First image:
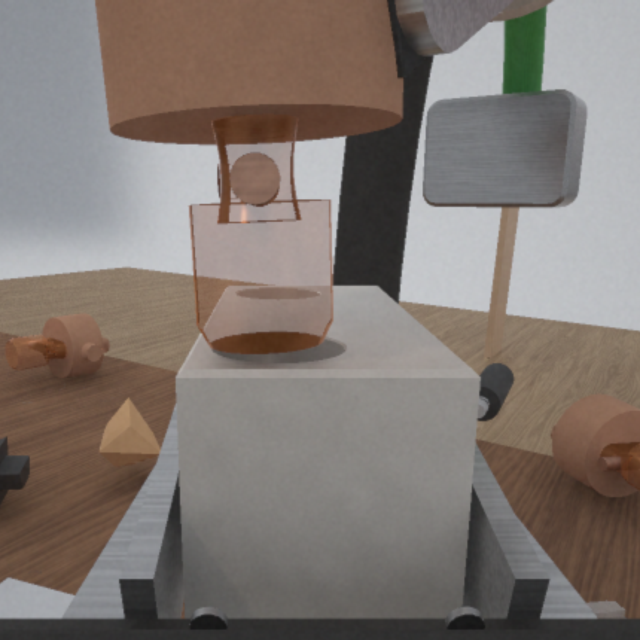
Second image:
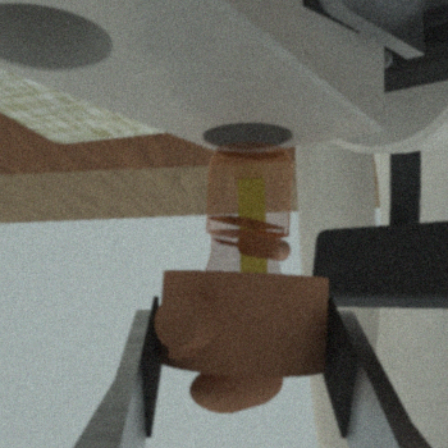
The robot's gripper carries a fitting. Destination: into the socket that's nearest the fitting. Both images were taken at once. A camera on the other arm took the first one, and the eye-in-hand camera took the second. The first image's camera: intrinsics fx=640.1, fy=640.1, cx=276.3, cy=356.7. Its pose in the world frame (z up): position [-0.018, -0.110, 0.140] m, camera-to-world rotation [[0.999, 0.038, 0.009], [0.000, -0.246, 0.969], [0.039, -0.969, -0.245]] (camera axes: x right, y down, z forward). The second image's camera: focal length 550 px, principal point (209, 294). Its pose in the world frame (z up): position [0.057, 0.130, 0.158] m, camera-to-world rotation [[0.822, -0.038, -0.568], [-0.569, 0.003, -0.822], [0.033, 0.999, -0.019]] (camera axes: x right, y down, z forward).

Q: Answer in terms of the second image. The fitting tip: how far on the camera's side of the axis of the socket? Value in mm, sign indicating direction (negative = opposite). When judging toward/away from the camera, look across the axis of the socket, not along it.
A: -6.4

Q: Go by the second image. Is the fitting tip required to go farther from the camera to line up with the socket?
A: no

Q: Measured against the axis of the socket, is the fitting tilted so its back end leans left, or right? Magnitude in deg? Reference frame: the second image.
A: left, 3°

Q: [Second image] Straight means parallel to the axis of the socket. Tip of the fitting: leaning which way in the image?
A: Right
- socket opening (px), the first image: (279, 346)
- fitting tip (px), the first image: (266, 341)
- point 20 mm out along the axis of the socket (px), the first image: (279, 234)
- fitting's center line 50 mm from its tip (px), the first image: (251, 23)
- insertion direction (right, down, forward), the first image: [0.00, 0.97, 0.24]
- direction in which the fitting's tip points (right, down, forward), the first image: [0.04, 0.98, 0.22]
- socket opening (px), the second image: (247, 136)
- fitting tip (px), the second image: (251, 151)
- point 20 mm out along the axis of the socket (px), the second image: (246, 211)
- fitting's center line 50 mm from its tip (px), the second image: (242, 330)
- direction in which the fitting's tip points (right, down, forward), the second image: [0.05, -1.00, 0.00]
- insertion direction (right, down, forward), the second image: [0.00, -1.00, 0.00]
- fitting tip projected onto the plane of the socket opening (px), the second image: (251, 143)
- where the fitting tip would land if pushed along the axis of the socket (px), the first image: (266, 354)

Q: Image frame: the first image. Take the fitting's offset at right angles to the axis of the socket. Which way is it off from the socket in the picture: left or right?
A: Left
